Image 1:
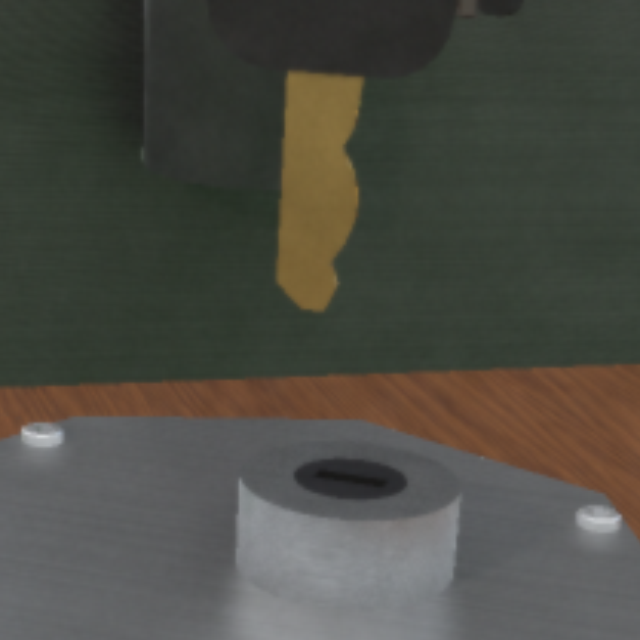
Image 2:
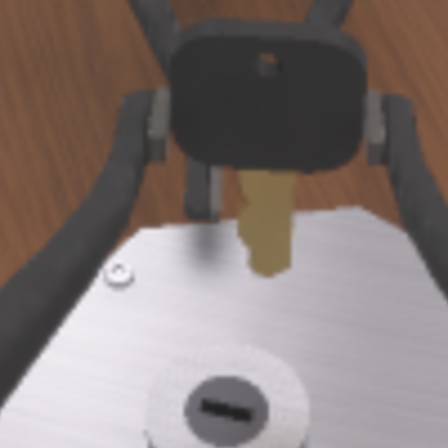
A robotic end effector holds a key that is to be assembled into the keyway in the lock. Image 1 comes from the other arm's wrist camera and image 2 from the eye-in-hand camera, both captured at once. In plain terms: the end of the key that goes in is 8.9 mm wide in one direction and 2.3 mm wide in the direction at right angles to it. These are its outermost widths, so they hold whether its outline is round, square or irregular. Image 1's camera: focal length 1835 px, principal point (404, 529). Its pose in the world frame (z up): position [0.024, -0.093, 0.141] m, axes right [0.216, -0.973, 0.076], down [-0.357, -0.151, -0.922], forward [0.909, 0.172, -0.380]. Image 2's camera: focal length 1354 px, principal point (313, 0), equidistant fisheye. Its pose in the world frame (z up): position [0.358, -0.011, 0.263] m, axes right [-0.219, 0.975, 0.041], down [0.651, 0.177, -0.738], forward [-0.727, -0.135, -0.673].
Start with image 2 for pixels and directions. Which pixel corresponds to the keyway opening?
(226, 411)
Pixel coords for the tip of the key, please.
(263, 271)
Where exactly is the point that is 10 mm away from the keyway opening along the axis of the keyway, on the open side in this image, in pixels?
(226, 381)
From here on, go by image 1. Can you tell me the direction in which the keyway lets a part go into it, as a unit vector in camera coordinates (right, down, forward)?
[-0.08, 0.92, 0.38]
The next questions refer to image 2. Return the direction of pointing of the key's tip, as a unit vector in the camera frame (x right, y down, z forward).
[-0.04, 0.74, 0.67]
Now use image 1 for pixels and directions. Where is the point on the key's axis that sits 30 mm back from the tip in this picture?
(328, 49)
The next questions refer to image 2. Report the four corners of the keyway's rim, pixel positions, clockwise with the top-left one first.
(202, 398), (255, 410), (250, 424), (198, 412)
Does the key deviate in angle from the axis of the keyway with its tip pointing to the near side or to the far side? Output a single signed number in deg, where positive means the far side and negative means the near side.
0
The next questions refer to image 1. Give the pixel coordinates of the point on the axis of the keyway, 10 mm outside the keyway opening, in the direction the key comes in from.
(355, 406)
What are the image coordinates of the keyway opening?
(350, 478)
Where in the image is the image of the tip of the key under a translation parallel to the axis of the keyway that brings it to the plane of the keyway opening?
(301, 509)
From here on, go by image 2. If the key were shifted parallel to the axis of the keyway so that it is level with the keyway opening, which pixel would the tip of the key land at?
(261, 355)
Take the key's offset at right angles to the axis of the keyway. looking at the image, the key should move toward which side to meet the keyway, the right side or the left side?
the left side
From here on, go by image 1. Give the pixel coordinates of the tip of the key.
(313, 307)
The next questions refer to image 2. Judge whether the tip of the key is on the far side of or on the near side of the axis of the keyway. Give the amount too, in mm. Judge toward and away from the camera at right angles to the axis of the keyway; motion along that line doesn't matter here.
far side, 11.8 mm
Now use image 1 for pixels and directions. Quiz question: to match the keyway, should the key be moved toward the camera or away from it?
Away from it
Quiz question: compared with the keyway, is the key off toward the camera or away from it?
Toward it
